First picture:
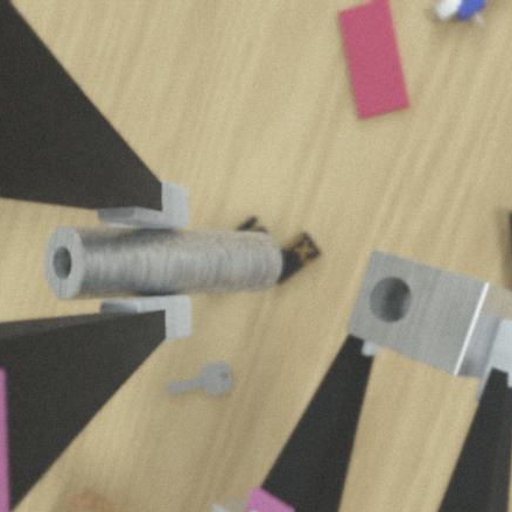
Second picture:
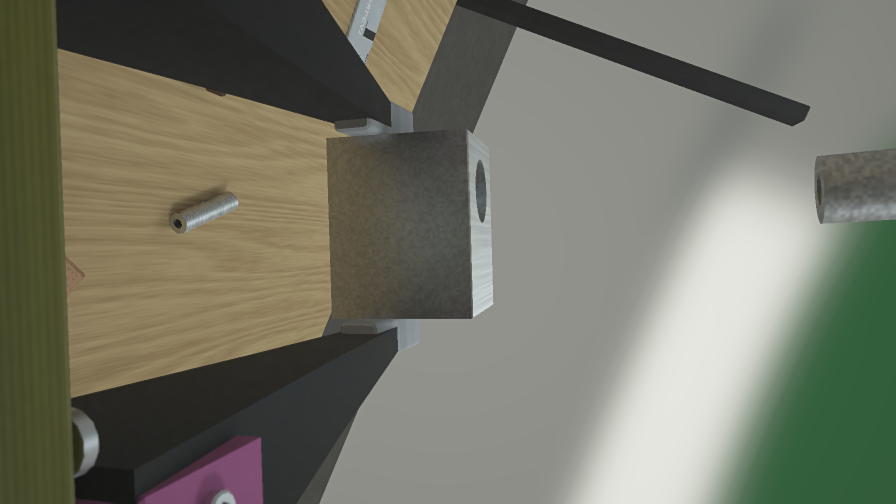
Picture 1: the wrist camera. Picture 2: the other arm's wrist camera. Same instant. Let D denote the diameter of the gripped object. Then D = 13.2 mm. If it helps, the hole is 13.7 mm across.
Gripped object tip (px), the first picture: [259, 261]
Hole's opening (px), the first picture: [390, 299]
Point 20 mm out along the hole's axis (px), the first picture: [354, 290]
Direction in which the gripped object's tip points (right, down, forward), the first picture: [0.72, -0.04, 0.70]
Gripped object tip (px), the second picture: [819, 190]
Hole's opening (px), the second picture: [481, 191]
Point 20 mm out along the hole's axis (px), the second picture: [575, 186]
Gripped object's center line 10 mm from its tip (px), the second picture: [880, 185]
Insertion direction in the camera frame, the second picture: [-0.97, 0.02, 0.23]
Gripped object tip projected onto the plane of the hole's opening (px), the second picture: [482, 204]
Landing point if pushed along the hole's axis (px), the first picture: [399, 299]
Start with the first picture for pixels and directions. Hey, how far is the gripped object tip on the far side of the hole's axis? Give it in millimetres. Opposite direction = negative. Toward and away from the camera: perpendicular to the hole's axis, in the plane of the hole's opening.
-2.8
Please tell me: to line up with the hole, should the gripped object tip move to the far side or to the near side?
Far side
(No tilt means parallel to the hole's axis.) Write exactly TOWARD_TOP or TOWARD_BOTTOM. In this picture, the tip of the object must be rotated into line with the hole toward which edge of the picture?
TOWARD_BOTTOM
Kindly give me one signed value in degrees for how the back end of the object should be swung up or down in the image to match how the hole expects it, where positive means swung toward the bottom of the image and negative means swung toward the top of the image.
-10.3°
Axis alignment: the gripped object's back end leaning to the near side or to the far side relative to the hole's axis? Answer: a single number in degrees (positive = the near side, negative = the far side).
-2.8
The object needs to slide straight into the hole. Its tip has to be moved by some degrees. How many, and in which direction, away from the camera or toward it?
2.8 degrees, away from the camera.
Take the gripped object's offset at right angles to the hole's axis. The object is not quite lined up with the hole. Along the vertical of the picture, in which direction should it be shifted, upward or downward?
Downward
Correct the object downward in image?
Yes
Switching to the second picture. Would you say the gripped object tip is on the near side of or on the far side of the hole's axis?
Far side
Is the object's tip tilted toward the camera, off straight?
No.
